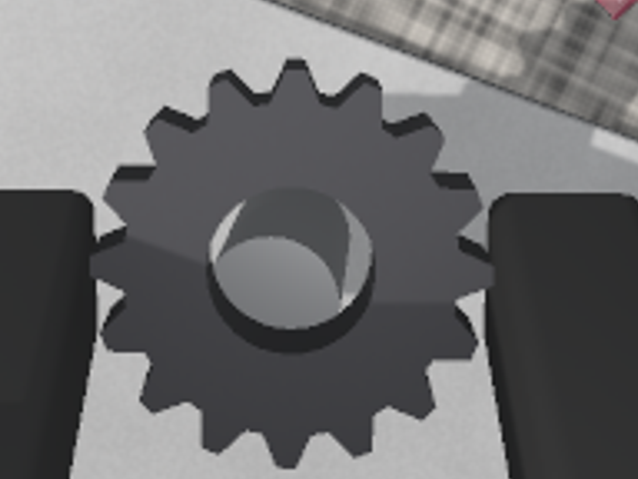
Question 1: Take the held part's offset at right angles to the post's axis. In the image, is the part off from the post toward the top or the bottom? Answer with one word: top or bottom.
top
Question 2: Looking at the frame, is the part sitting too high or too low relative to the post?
Too high
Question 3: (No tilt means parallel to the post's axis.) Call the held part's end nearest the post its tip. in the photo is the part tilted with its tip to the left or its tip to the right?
left
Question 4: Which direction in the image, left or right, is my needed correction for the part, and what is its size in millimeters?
Left, 3 mm
